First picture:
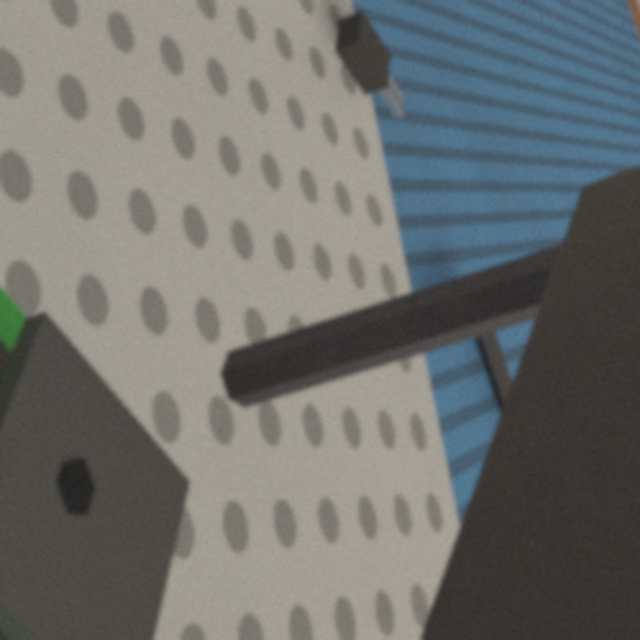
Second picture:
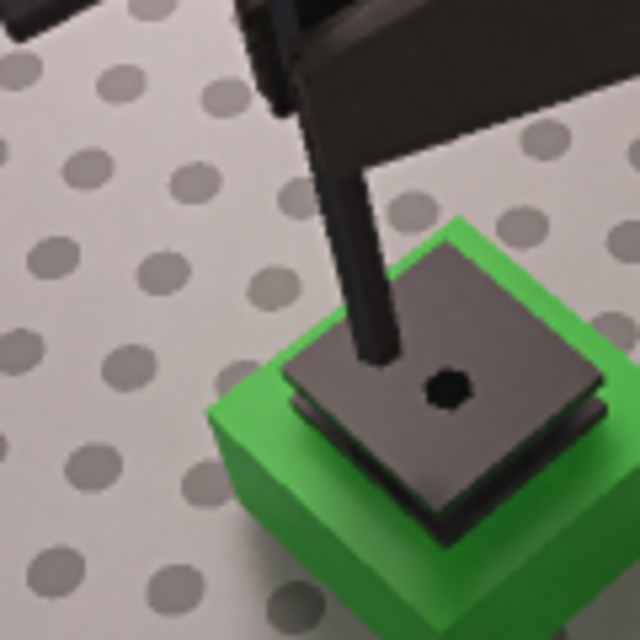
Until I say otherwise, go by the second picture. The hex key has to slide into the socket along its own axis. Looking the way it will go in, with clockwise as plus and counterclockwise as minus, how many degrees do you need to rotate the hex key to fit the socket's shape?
-7.8°
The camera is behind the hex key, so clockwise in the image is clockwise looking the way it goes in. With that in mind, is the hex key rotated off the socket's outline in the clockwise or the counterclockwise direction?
It's rotated off in the clockwise direction.
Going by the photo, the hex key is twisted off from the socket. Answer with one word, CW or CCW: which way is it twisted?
CW
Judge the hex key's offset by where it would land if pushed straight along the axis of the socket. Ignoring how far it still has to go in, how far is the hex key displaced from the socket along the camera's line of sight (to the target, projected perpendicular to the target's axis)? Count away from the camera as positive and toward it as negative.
-3.5 mm
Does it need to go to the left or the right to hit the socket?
right
